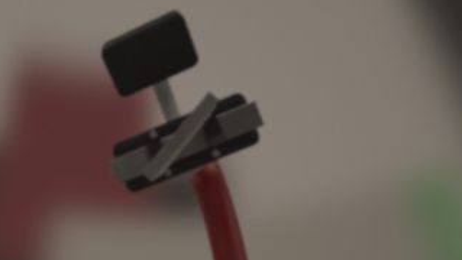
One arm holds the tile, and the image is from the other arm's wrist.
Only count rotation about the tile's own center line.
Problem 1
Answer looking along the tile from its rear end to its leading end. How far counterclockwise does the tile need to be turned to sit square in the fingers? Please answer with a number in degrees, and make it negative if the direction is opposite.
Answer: 29
